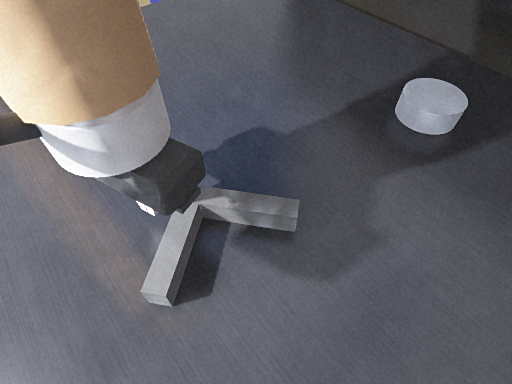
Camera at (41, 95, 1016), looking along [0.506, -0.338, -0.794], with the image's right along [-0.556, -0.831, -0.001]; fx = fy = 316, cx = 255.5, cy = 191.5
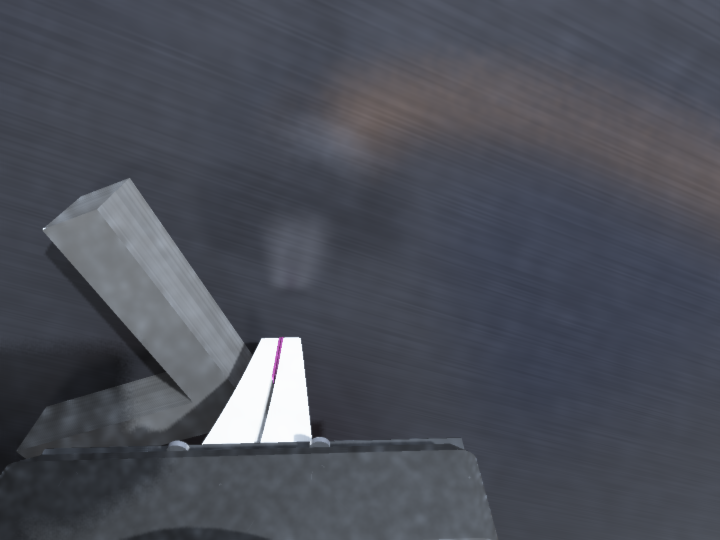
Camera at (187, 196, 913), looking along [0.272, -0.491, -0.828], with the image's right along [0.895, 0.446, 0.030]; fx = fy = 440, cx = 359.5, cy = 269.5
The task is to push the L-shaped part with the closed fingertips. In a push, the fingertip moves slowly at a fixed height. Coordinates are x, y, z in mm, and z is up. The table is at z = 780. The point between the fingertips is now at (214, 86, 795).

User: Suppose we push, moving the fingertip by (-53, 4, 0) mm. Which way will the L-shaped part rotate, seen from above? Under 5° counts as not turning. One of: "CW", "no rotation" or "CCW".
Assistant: CCW

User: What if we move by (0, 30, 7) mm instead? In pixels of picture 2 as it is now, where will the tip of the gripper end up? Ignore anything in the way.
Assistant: (312, 293)

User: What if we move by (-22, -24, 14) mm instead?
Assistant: (191, 395)
